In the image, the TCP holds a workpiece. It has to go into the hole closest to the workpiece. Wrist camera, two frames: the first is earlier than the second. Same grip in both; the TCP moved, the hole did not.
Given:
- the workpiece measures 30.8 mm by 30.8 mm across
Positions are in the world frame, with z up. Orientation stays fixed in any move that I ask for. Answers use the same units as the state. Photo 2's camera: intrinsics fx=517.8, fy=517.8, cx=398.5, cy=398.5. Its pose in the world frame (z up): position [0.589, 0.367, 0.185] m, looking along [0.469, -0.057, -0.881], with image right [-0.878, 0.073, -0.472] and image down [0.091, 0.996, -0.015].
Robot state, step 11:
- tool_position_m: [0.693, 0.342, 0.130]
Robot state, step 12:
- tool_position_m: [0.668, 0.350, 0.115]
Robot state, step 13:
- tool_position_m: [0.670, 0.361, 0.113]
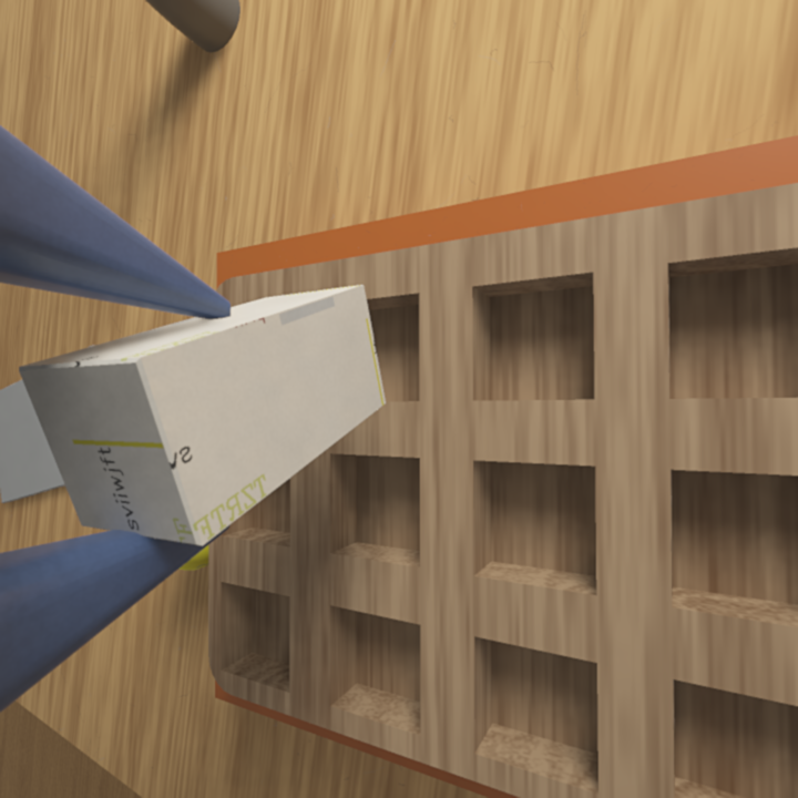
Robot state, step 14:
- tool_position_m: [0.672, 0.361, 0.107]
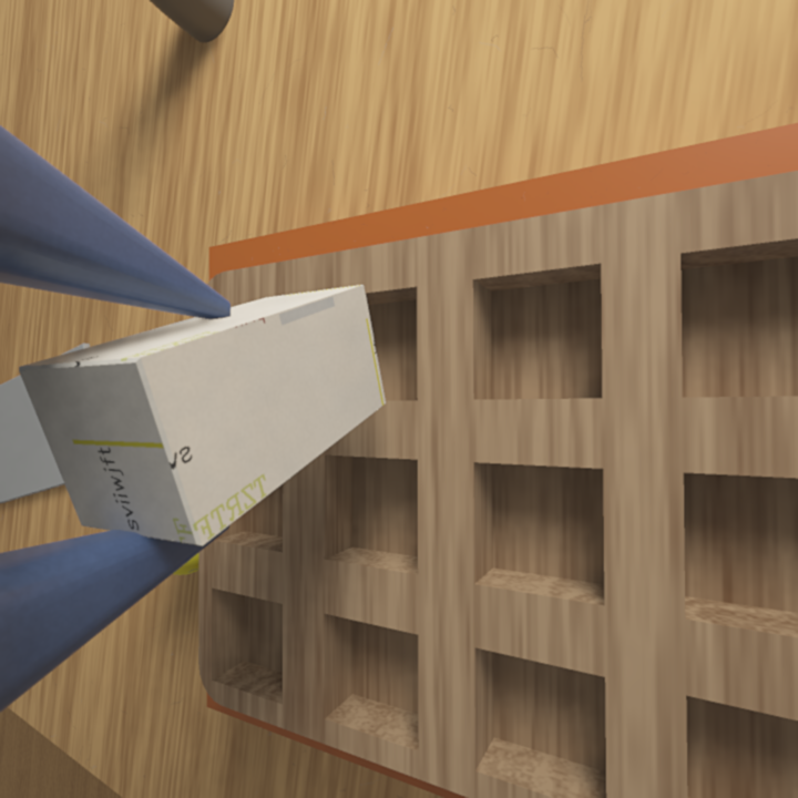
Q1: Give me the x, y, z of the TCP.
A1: [0.672, 0.361, 0.107]

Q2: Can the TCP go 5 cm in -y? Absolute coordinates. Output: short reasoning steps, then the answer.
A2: Now at [0.672, 0.361, 0.107]
Move by [0.000, -0.050, 0.000]
x: 0.672 + 0.000 = 0.672
y: 0.361 - 0.050 = 0.311
z: 0.107 + 0.000 = 0.107
So: [0.672, 0.311, 0.107]
